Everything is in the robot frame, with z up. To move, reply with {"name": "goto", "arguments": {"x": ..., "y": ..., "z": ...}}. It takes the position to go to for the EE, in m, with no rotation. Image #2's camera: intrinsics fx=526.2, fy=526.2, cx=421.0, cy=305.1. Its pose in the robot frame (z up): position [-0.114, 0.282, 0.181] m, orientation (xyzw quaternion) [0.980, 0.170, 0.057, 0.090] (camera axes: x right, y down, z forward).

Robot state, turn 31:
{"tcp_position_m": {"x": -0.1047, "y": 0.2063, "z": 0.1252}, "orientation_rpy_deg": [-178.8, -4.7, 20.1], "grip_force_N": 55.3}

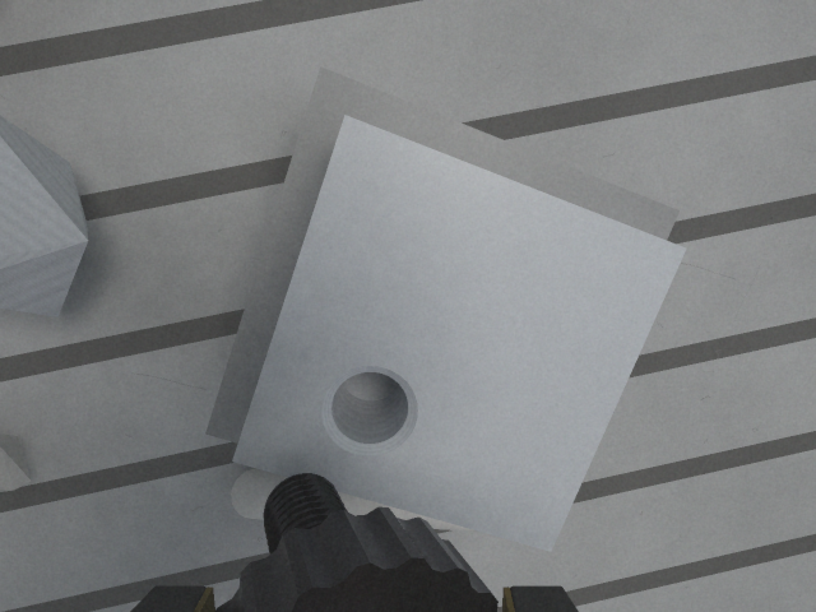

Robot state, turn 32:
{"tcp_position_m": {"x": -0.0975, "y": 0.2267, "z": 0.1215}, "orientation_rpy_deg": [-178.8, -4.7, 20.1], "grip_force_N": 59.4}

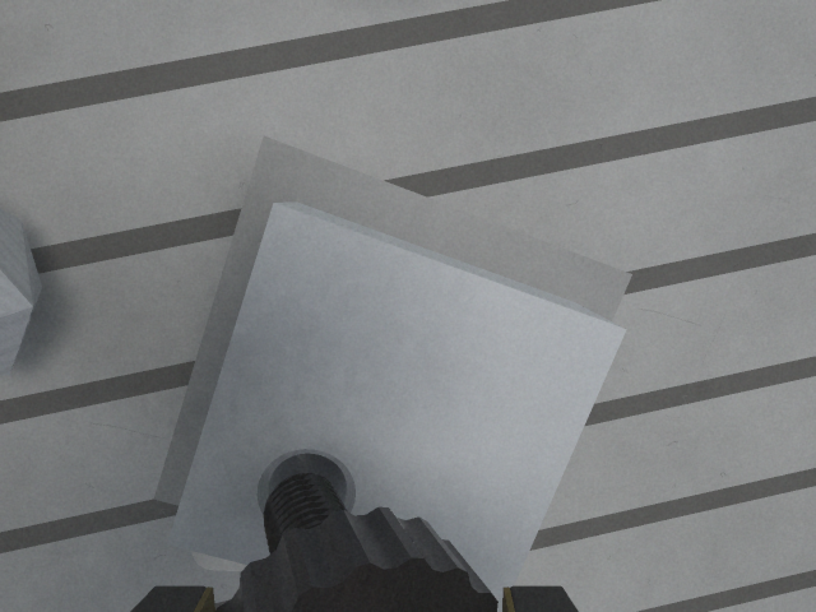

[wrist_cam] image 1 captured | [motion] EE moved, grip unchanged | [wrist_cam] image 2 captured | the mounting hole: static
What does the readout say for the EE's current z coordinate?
0.1215 m
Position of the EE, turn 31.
{"x": -0.1047, "y": 0.2063, "z": 0.1252}
